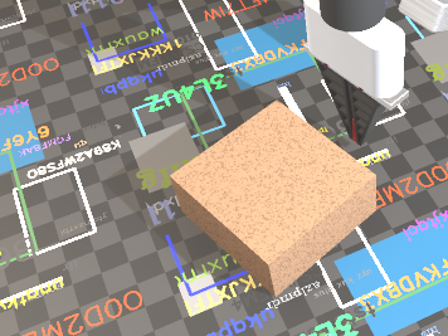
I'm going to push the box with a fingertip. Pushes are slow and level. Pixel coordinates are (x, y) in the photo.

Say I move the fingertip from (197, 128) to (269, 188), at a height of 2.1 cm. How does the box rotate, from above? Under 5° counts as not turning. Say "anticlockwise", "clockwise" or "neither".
neither
